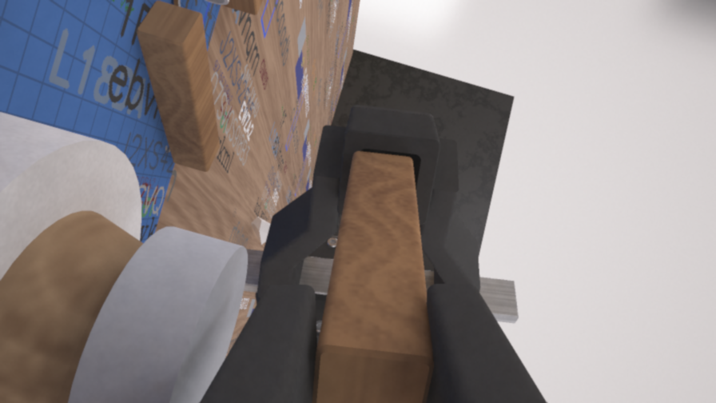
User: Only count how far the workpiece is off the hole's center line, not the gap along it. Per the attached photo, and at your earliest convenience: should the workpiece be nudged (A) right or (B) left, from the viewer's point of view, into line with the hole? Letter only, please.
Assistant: A
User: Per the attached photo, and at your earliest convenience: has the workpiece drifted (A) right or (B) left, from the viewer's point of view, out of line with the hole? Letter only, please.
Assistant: B
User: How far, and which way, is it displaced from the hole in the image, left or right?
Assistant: 2.0 mm left
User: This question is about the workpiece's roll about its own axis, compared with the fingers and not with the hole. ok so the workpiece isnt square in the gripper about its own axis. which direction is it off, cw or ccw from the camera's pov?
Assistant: cw
